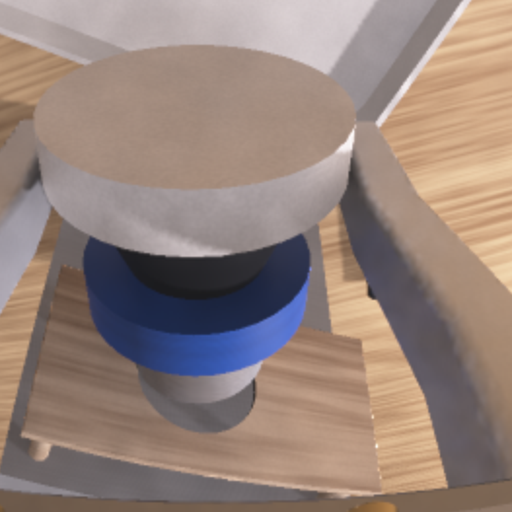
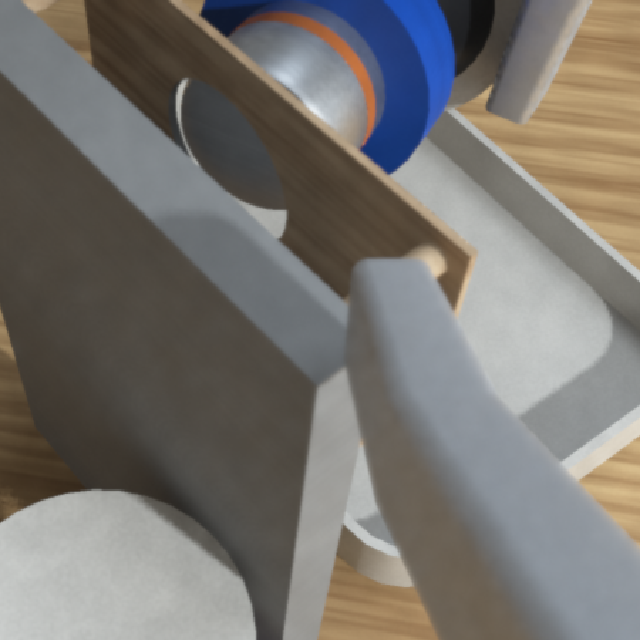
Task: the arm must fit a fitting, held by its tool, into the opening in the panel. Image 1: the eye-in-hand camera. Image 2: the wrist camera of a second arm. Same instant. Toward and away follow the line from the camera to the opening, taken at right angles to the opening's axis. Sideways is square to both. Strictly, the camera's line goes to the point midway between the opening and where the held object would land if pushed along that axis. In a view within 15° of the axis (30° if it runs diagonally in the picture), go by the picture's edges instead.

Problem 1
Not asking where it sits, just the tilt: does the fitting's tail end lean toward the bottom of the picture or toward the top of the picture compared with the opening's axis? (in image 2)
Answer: Up

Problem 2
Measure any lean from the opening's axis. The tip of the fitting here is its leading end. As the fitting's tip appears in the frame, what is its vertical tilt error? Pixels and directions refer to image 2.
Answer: Tip tilted down

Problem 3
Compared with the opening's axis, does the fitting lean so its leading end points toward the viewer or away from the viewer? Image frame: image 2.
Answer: Toward

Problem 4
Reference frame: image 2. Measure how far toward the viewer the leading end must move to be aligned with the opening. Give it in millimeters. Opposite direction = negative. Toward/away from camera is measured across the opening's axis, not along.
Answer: 2.9

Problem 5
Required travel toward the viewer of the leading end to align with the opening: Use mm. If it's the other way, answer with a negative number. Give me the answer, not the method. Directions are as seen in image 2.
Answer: 2.9
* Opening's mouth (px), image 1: (198, 377)
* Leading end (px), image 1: (198, 355)
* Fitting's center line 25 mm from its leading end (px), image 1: (197, 279)
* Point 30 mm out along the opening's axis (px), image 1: (244, 310)
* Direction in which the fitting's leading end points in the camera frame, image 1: [-0.01, 0.85, 0.52]
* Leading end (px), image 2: (252, 141)
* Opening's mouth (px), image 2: (233, 158)
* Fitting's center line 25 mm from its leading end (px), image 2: (317, 67)
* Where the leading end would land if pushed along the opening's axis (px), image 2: (224, 158)
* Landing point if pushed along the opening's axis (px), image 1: (190, 368)
